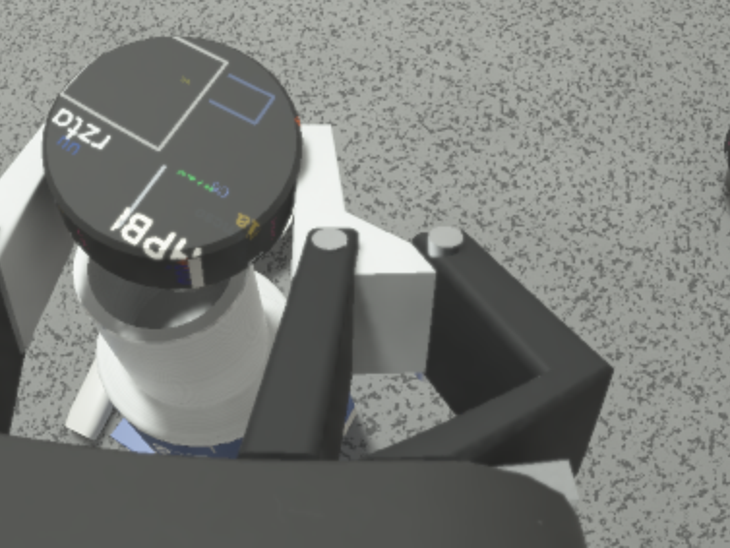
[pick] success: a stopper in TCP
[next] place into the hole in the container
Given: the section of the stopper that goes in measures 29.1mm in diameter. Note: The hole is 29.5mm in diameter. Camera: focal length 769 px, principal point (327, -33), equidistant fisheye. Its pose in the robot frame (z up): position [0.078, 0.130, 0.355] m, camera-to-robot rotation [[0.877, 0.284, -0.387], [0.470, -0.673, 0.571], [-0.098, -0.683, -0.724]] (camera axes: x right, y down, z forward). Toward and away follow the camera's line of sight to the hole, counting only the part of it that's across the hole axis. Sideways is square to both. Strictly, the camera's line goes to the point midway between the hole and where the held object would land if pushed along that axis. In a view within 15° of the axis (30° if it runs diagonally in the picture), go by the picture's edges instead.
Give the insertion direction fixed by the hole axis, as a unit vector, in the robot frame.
[0.00, -0.14, -0.99]
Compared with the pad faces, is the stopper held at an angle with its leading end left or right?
Left
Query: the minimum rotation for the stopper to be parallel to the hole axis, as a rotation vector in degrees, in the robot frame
[-2, -9, 1]
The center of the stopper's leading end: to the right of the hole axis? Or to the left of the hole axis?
Right
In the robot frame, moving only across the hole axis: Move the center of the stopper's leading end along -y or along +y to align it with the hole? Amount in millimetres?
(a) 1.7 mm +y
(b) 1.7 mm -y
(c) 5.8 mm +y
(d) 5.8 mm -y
d
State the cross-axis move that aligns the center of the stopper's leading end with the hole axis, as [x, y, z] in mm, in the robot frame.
[-2.9, -5.8, 0.8]
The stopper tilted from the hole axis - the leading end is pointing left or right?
Left
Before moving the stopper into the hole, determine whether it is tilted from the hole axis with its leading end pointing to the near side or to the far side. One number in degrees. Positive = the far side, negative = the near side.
+8
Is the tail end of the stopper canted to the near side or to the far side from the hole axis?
Near side
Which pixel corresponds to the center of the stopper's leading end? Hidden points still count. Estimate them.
(185, 239)
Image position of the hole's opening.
(159, 261)
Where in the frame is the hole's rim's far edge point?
(138, 204)
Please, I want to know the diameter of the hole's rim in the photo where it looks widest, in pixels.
148
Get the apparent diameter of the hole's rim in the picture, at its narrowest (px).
127
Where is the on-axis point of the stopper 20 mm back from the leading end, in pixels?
(178, 191)
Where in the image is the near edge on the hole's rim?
(183, 324)
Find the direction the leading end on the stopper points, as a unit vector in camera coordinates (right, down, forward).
[-0.09, 0.70, 0.70]
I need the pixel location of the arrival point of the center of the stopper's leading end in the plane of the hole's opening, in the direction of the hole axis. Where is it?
(188, 246)
